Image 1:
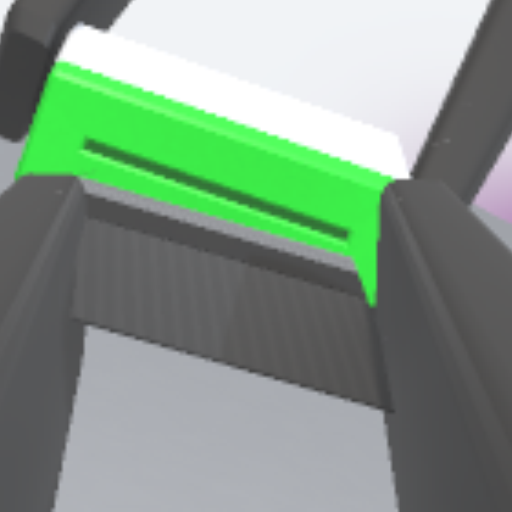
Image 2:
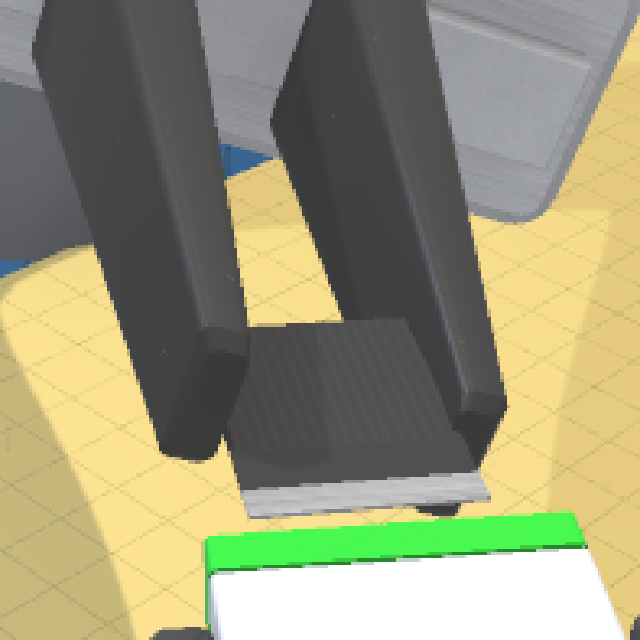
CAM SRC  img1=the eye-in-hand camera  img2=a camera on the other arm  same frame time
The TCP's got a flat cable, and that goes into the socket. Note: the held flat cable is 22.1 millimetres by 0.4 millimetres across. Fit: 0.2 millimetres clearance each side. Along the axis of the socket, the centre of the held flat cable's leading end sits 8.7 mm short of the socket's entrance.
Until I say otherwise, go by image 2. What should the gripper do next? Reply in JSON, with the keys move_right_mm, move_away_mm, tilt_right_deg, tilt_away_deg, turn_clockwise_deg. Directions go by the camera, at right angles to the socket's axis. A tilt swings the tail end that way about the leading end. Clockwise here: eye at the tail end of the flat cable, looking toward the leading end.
{"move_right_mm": 0.1, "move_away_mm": 0.0, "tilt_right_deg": 4, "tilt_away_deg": 1, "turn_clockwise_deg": 2}
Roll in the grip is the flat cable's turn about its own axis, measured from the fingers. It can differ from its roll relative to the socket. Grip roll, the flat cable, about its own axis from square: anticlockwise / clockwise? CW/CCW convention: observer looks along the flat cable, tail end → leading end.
Clockwise
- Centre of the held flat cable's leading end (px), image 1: (216, 219)
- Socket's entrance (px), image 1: (216, 191)
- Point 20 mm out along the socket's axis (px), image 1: (213, 259)
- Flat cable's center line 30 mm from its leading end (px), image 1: (239, 353)
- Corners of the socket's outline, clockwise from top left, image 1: (87, 140), (347, 232), (344, 242), (83, 150)
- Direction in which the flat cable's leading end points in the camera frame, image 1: [-0.04, -0.27, 0.96]
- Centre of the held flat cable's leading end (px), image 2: (371, 508)
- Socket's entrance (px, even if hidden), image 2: (389, 567)
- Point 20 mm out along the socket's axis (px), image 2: (353, 438)
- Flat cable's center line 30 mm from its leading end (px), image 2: (304, 337)
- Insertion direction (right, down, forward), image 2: [0.18, 0.63, -0.76]
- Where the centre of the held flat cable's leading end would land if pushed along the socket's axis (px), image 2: (388, 567)
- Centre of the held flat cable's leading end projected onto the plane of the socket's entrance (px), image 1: (217, 192)
